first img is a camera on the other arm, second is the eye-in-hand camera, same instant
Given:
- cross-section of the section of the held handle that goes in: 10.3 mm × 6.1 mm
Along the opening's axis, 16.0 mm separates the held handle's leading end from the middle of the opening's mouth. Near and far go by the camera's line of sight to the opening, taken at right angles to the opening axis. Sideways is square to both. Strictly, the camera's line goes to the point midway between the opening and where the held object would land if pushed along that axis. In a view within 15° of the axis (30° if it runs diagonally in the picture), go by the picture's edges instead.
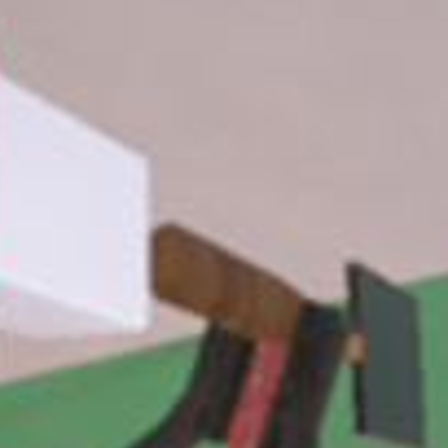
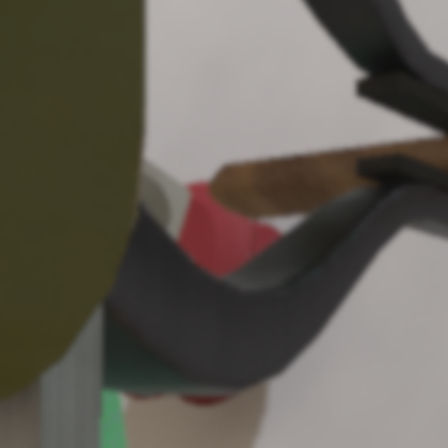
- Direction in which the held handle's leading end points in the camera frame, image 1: [-0.42, 0.00, -0.91]
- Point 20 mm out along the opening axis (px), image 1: (161, 280)
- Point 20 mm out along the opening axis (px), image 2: (230, 190)
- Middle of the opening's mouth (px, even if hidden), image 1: (87, 249)
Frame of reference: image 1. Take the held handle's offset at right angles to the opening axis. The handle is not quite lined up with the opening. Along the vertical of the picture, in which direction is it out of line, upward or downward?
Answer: Upward
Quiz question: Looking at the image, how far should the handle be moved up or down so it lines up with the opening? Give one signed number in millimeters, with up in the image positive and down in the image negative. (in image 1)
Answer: -2.3 mm
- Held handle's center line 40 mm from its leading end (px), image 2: (442, 168)
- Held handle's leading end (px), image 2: (222, 194)
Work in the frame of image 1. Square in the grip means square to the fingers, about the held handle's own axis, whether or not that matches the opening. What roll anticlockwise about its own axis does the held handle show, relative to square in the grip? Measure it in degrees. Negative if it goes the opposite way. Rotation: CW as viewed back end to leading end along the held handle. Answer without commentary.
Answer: -22
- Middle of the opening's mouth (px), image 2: (133, 201)
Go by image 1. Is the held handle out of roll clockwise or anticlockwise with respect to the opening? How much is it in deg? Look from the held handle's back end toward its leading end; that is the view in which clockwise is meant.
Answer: Clockwise, 3°
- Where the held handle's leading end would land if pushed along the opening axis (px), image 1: (94, 229)
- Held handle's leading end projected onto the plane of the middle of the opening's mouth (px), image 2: (145, 203)
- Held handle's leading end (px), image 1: (154, 256)
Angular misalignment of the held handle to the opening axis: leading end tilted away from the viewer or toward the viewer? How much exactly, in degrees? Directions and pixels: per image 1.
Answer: 0°
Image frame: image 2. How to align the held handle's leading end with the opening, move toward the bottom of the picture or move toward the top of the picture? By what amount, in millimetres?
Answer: Up, 0.5 mm
